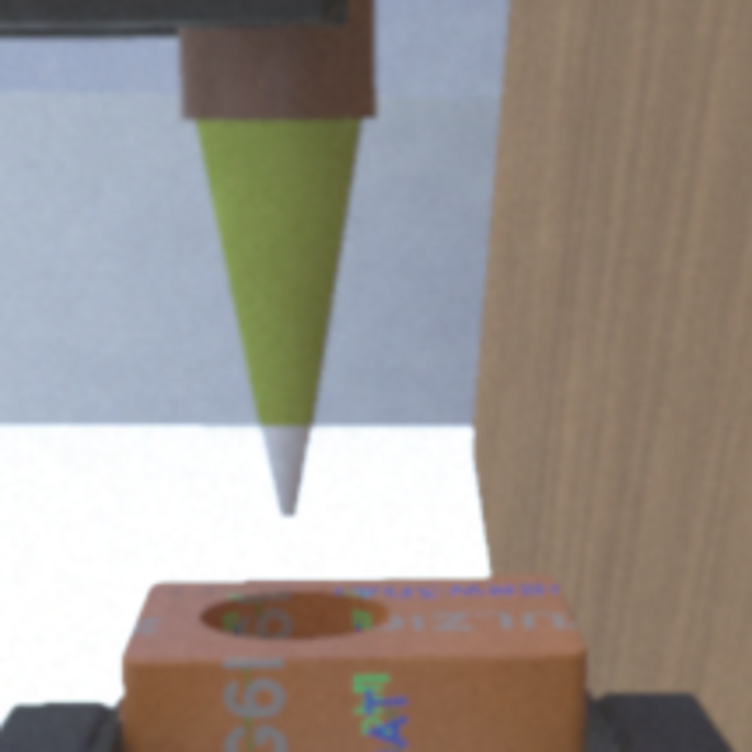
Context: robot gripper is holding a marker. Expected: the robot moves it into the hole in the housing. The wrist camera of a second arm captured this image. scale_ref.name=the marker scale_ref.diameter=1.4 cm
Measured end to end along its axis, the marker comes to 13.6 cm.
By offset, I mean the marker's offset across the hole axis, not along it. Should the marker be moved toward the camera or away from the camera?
away from the camera
